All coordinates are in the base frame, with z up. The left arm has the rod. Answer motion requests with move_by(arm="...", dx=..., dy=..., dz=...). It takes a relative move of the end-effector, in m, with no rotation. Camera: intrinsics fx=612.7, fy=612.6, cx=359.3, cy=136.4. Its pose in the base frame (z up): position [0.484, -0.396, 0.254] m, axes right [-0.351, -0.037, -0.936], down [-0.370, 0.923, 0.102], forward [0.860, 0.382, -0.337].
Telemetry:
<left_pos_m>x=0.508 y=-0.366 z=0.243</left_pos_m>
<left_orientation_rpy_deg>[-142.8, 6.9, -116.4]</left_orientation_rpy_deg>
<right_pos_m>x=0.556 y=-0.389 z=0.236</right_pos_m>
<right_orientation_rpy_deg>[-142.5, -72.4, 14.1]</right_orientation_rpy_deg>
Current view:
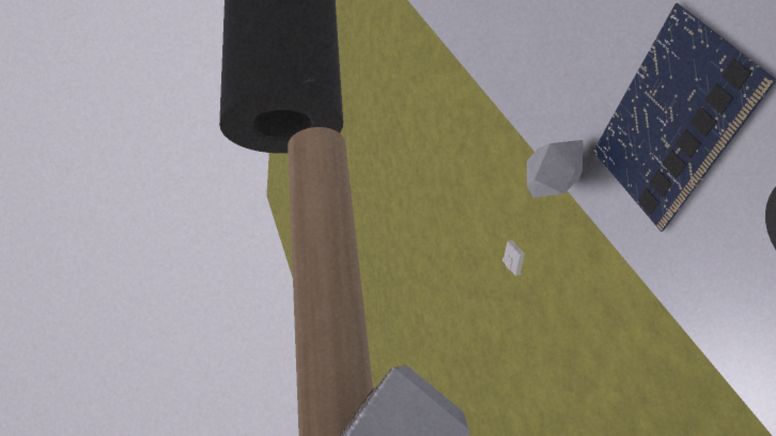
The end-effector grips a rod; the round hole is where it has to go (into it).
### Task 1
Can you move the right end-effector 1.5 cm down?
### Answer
move_by(arm="right", dx=0.000, dy=0.000, dz=-0.015)
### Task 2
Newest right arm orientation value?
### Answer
[-142.5, -72.4, 14.1]
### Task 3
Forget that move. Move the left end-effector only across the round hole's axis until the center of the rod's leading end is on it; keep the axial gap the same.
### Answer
move_by(arm="left", dx=0.005, dy=0.005, dz=0.002)
